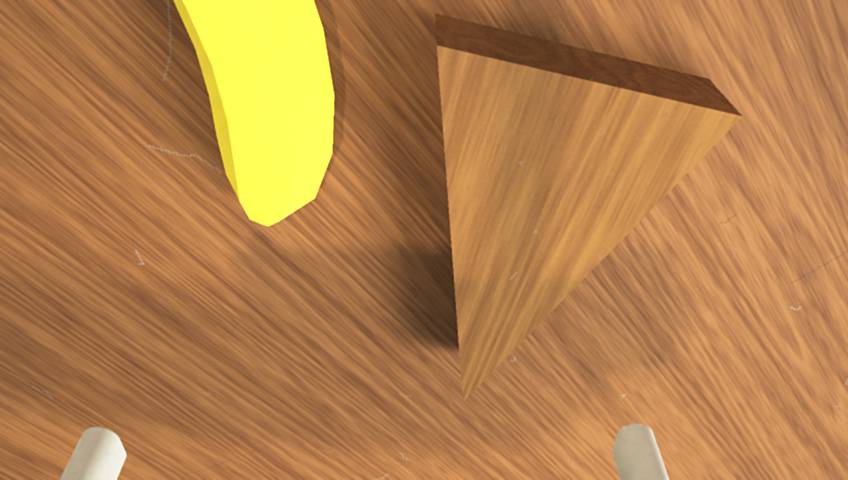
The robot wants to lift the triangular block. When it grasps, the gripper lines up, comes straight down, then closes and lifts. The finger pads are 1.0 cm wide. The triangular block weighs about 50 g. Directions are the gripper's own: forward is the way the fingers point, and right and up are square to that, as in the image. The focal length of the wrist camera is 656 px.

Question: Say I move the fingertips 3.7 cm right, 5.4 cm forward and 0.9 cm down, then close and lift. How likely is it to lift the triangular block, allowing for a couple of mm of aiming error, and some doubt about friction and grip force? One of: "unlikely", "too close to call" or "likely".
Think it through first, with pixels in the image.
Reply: Open fingertips: (355, 282) and (699, 280)
Their height above the table: 2.9 cm
Way in: clear.
Between the pads: nothing. They close 0.7 cm short of it.
Answer: unlikely
